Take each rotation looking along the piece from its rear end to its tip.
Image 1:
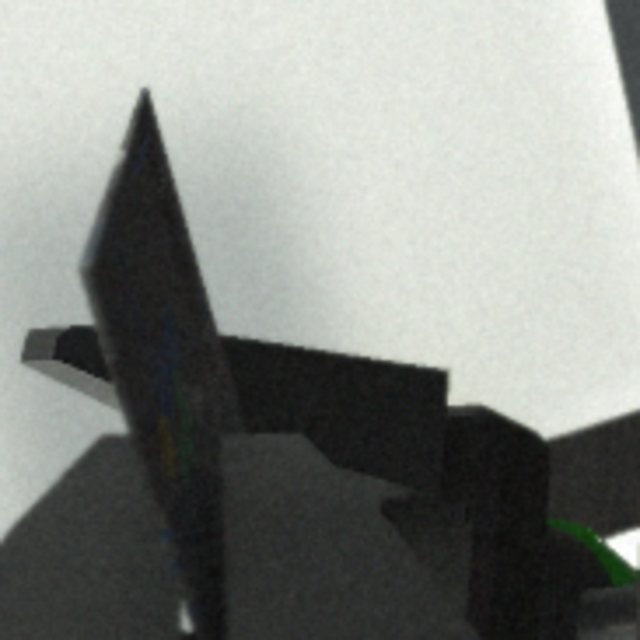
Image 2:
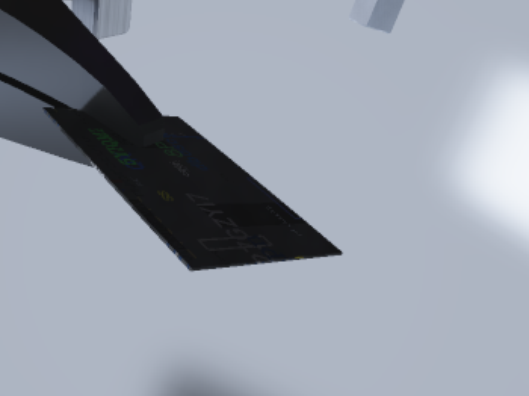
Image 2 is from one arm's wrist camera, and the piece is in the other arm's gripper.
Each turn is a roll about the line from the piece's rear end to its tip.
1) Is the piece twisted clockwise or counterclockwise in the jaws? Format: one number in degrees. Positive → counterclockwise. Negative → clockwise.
15
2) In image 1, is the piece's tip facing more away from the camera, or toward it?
Away
